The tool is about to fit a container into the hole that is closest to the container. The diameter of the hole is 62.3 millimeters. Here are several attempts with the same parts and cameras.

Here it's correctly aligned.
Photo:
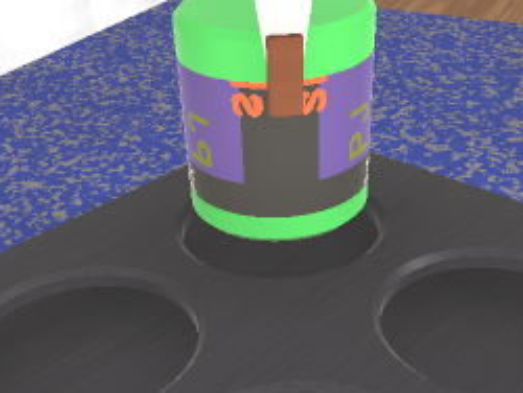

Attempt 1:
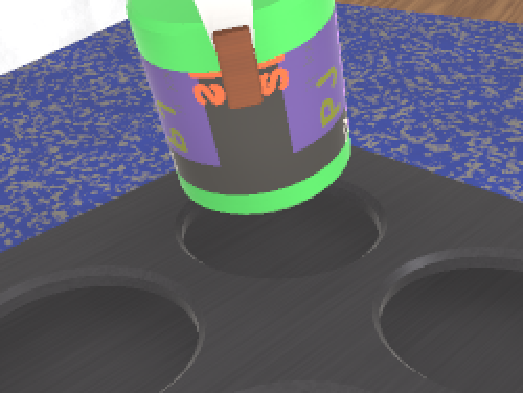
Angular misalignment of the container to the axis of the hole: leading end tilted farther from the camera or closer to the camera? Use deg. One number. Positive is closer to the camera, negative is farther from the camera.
-9.2
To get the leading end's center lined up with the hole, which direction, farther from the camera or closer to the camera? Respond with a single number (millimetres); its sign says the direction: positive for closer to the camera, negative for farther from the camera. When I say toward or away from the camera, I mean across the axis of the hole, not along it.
+7.2
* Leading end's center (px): (264, 163)

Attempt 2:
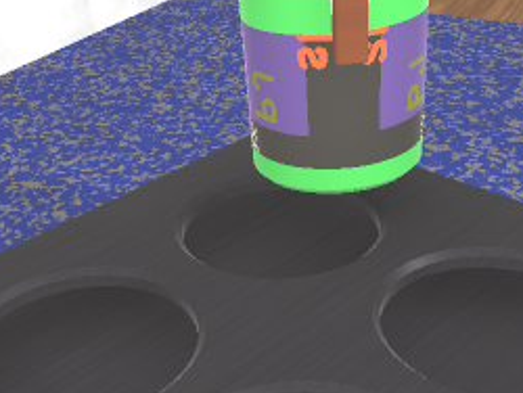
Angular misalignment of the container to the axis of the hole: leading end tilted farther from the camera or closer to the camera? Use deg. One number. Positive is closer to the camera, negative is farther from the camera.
+1.4
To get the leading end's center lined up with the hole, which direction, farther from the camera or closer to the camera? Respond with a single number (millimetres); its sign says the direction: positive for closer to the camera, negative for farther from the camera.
+18.8
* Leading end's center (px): (336, 158)

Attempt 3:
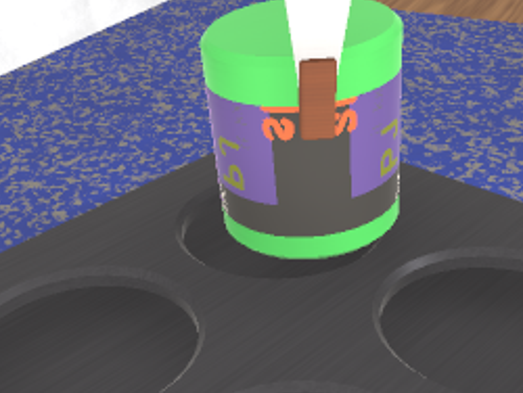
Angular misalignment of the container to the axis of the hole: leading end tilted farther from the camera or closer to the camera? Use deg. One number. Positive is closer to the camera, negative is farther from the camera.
-0.5
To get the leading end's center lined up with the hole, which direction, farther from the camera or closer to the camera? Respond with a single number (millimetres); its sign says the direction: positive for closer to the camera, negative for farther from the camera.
-1.8
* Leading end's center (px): (310, 215)

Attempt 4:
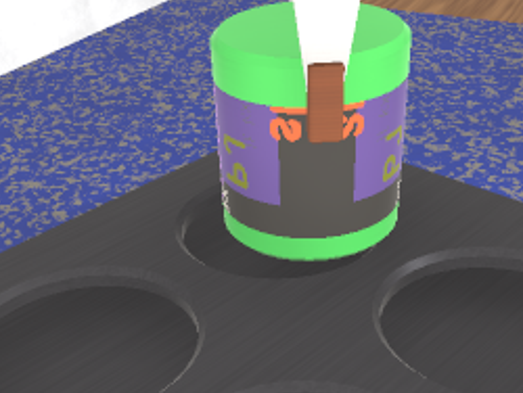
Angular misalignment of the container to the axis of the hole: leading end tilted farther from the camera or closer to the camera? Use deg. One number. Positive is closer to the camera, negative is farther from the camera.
0.0
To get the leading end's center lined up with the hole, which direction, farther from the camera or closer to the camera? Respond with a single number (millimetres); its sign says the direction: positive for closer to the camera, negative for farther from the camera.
-0.7
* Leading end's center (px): (310, 218)
